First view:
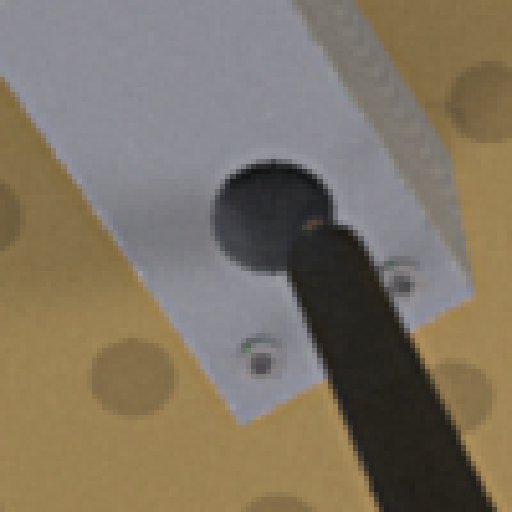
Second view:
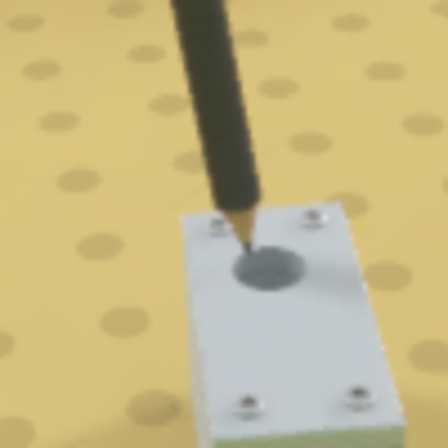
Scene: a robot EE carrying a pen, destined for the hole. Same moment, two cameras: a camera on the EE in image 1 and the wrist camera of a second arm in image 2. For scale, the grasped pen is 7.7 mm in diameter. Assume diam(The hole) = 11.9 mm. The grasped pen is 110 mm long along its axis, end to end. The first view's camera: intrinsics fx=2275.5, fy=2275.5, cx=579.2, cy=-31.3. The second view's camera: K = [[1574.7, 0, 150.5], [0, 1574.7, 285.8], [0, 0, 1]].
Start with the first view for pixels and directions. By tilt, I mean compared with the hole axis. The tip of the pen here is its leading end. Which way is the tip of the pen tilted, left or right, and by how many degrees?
Left, 9 degrees
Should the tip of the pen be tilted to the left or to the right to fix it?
The tip should be tilted to the right.
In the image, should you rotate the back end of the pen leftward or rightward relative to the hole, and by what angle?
Leftward, 9°
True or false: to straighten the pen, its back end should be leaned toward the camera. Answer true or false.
false
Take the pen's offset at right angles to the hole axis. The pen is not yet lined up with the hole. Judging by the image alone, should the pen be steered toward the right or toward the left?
Toward the left
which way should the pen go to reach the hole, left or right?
left
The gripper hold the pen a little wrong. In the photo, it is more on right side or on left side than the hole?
Right side
